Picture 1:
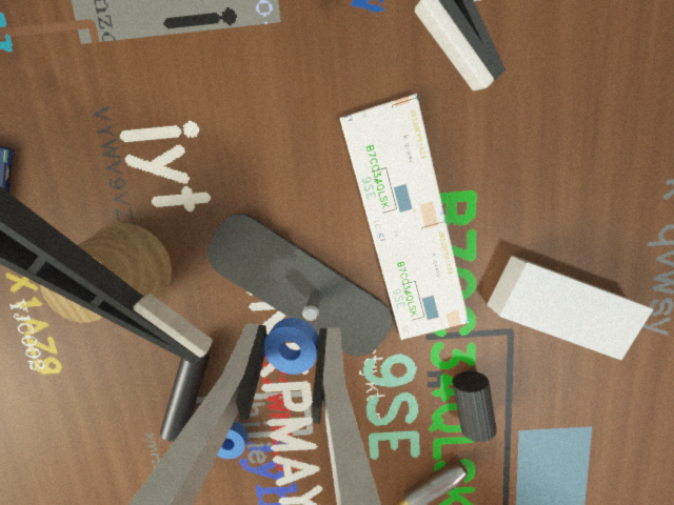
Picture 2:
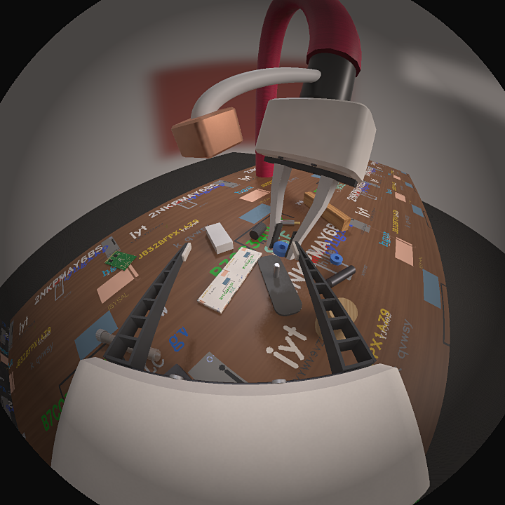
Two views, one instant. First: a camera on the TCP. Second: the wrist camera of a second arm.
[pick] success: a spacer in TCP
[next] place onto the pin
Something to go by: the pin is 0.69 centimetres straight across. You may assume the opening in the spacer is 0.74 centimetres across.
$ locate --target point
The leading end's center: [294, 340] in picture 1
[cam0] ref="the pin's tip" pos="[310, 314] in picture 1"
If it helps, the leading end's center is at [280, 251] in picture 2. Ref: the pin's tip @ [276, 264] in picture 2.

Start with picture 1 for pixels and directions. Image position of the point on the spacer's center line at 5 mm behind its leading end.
[290, 348]
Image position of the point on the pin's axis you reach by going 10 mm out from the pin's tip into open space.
[308, 325]
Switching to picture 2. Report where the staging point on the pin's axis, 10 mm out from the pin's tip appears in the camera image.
[277, 258]
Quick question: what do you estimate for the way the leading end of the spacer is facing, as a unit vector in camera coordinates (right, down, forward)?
[-0.13, 0.73, 0.67]
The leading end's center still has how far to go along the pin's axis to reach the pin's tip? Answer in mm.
22 mm
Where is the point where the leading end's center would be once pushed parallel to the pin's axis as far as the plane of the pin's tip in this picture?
[279, 265]
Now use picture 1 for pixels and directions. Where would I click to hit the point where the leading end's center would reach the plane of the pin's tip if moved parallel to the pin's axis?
[302, 315]
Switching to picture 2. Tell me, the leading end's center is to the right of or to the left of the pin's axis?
Right
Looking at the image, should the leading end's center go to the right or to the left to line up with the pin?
Left
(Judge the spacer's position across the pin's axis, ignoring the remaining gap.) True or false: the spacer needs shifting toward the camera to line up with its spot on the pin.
False
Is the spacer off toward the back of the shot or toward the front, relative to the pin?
Toward the front
